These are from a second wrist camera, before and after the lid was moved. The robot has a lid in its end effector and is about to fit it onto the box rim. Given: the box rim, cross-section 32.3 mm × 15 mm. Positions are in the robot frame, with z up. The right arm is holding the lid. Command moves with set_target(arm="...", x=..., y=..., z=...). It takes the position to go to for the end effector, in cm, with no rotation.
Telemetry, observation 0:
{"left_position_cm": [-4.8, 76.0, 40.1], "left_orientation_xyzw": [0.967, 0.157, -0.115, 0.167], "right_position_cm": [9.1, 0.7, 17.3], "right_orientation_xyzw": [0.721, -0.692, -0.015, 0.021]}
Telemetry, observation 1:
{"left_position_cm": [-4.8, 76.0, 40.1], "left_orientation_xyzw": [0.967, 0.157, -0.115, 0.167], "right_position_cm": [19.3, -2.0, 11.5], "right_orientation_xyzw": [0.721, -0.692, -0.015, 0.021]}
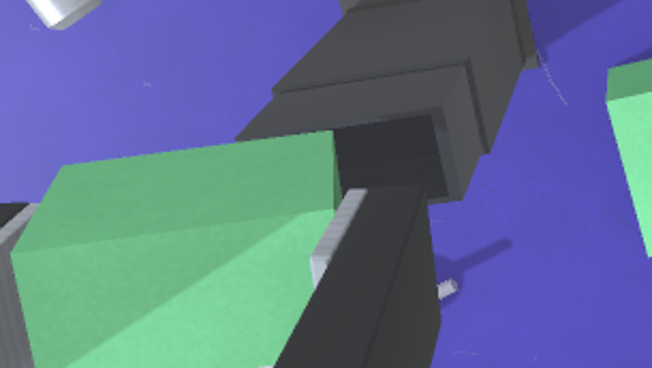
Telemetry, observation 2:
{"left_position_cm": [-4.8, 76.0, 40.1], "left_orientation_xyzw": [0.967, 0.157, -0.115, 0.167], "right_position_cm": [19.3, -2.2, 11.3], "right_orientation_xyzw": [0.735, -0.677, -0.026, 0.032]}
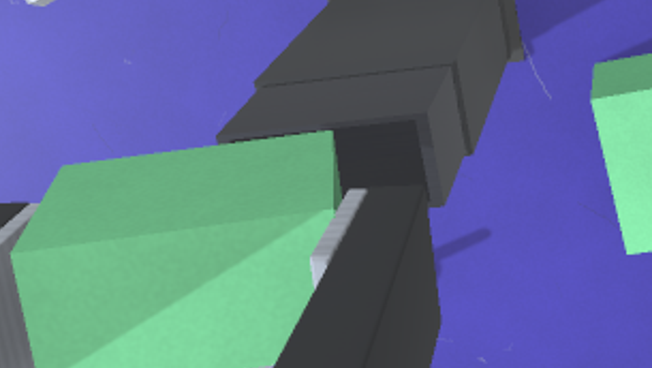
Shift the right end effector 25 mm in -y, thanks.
set_target(arm="right", x=19.3, y=-4.7, z=11.3)
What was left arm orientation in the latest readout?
[0.967, 0.157, -0.115, 0.167]
